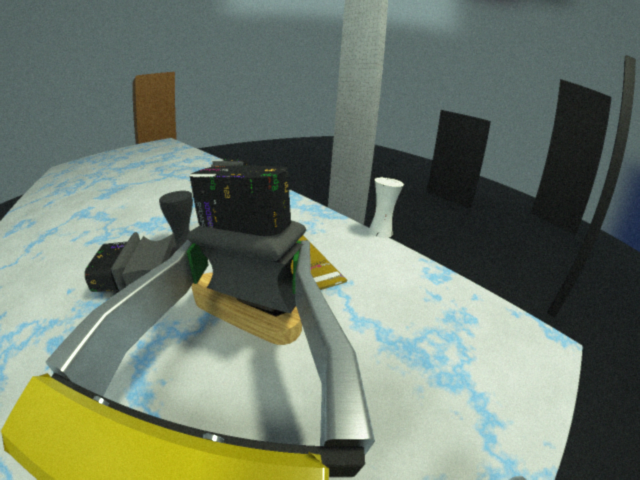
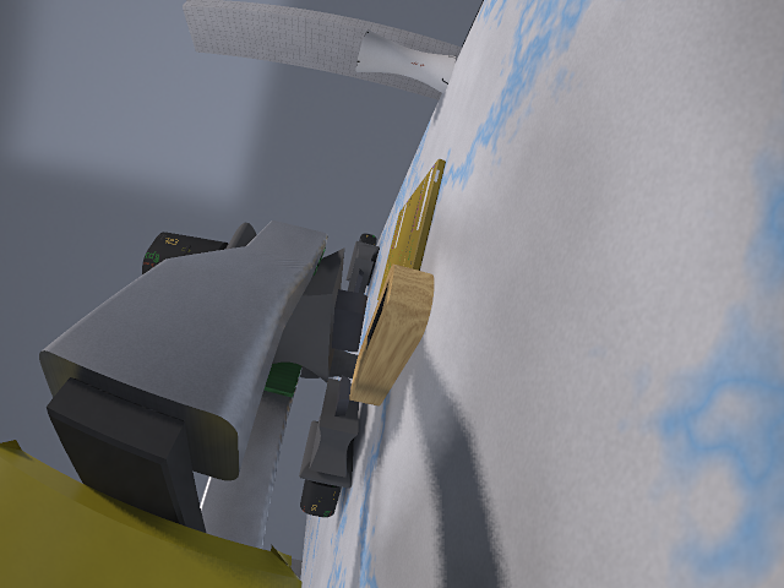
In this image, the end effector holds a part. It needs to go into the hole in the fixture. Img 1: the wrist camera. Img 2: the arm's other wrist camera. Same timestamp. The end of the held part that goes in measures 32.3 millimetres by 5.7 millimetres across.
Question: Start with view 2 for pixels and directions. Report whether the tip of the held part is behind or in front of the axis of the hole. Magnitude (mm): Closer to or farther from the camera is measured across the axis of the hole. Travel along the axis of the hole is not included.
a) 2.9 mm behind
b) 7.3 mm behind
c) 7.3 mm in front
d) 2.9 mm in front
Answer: d
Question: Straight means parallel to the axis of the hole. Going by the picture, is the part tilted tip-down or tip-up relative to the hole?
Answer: tip-up
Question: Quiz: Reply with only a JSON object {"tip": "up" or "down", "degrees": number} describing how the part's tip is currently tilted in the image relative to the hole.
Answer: {"tip": "up", "degrees": 3}
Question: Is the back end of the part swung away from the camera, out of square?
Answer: Yes
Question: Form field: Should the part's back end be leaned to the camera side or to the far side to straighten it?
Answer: The back end should be leaned 4° to the camera side.
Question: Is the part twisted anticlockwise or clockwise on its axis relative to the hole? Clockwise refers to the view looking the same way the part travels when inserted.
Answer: anticlockwise
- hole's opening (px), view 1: [260, 304]
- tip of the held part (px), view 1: [256, 303]
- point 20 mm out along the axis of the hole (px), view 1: [258, 278]
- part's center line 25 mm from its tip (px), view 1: [249, 268]
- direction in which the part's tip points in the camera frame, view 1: [0.02, 0.88, 0.47]
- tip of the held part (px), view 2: [362, 328]
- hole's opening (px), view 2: [375, 321]
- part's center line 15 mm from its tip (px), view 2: [322, 321]
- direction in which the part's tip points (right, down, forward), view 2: [0.98, 0.18, 0.05]
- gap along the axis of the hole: 4.4 mm
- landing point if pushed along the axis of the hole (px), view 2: [373, 331]
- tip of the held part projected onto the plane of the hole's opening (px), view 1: [257, 308]
